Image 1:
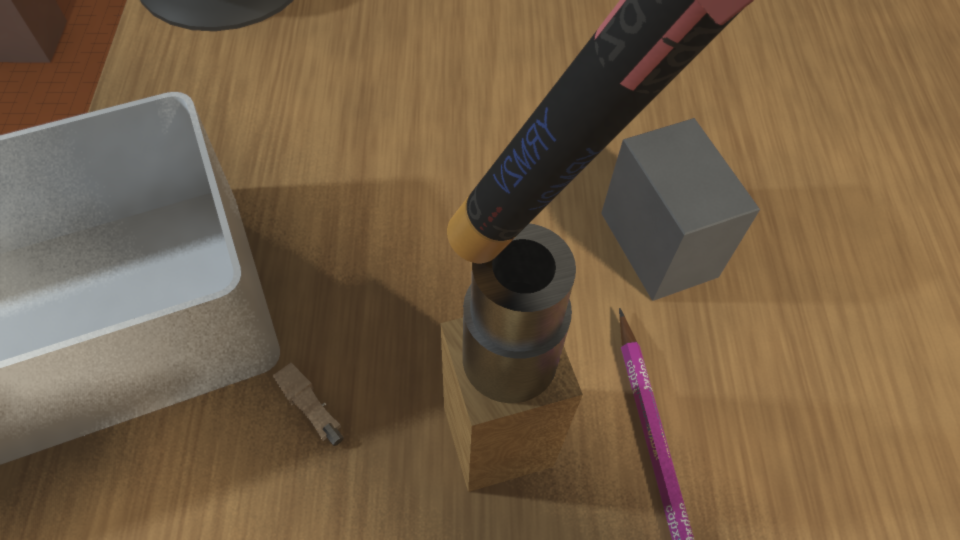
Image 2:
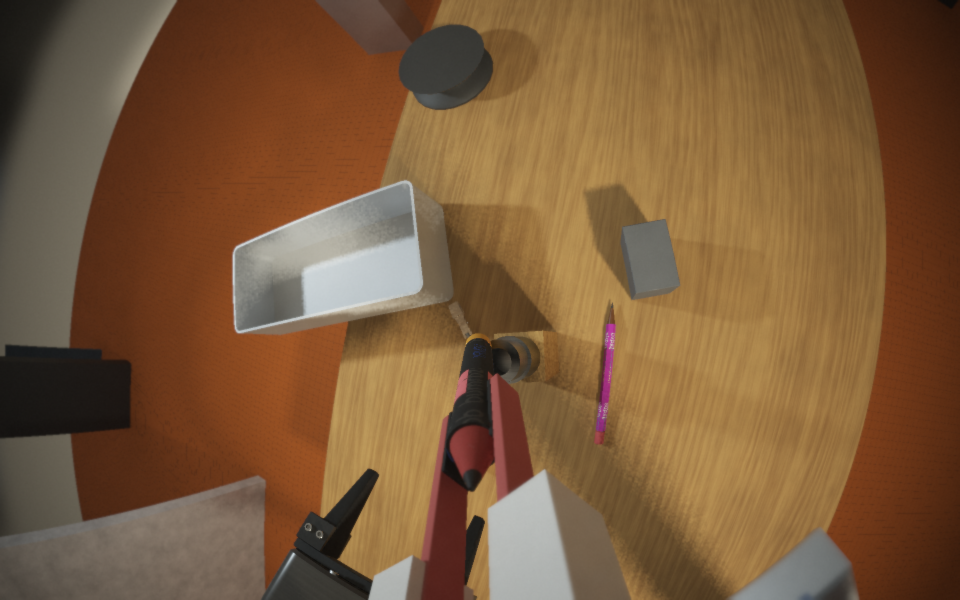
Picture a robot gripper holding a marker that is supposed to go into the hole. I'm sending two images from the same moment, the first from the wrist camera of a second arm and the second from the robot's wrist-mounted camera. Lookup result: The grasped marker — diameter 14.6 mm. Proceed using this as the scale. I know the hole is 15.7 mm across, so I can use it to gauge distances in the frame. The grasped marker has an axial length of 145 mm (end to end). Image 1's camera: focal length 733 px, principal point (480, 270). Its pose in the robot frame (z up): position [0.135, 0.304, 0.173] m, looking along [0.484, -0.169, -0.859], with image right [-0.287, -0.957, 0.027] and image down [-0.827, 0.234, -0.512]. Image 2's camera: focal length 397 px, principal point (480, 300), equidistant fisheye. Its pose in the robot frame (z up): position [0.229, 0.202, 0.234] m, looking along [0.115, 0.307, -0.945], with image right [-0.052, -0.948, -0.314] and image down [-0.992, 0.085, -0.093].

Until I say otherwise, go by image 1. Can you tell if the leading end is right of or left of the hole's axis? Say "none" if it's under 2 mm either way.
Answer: Left

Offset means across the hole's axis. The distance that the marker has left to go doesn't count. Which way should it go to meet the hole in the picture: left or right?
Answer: Right

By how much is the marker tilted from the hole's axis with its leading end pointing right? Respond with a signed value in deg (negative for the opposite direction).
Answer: -20

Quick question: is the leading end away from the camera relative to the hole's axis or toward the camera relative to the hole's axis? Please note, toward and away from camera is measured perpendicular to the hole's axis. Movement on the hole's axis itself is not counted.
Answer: Away

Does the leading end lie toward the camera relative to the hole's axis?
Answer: No

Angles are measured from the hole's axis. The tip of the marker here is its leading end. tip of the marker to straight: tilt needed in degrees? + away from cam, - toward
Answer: -5°
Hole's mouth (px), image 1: (524, 265)
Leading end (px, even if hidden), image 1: (473, 237)
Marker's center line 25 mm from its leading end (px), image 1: (514, 191)
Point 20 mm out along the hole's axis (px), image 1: (531, 219)
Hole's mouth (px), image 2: (497, 362)
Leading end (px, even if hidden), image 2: (478, 345)
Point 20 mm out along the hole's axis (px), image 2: (487, 364)
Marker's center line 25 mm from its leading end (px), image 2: (477, 356)
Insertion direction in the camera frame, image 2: [0.31, 0.09, 0.94]
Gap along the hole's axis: 0.0024 m
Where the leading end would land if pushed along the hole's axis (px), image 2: (479, 345)
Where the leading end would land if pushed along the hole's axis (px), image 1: (473, 242)

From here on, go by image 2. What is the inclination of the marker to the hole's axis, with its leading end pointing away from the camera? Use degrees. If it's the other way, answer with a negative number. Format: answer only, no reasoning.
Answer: +16

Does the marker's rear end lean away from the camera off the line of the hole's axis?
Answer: No
